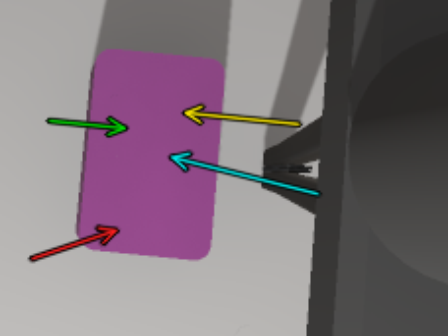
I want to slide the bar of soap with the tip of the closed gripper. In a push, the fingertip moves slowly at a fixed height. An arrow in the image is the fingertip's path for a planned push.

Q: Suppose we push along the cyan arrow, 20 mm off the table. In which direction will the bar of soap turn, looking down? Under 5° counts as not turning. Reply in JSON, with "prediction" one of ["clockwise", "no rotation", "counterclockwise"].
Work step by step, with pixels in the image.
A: The push goes from (318, 194) to (172, 157).
In the image, it goes mostly left.
The center of mass is at (147, 154). Projected to the push's height, it's at (151, 153).
The push's line passes through the center of mass.
Pushing left, through the center of mass, slides it with almost no turn.
Answer: {"prediction": "no rotation"}
